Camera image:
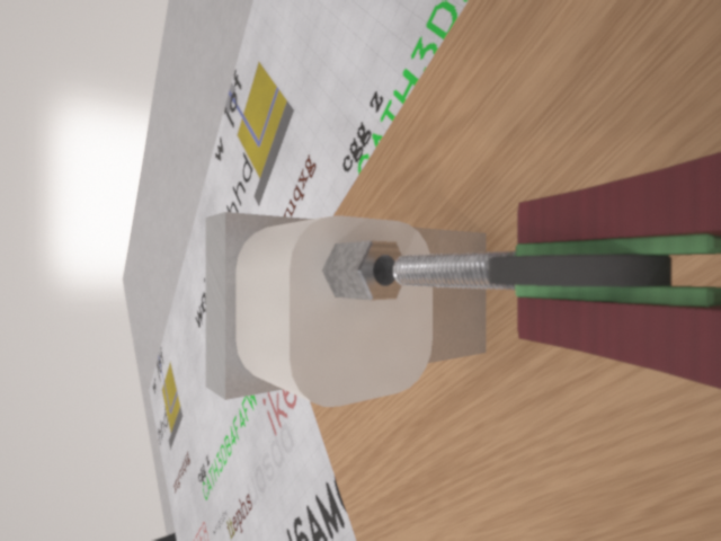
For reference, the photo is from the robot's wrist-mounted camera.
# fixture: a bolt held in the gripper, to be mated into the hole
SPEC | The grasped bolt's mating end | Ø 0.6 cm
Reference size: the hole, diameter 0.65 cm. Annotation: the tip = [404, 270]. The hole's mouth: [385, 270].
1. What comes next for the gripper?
It's lined up and straight, so guide it straight in.

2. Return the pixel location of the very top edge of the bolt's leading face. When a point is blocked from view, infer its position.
[404, 255]

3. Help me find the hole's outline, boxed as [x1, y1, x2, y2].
[373, 254, 397, 286]

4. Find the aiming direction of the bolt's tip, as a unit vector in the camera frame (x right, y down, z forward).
[-0.60, 0.00, 0.80]

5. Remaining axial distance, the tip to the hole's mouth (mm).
6 mm

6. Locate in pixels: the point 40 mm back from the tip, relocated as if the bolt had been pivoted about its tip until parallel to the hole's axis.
[632, 270]

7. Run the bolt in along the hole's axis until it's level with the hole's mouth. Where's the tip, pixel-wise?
[385, 270]
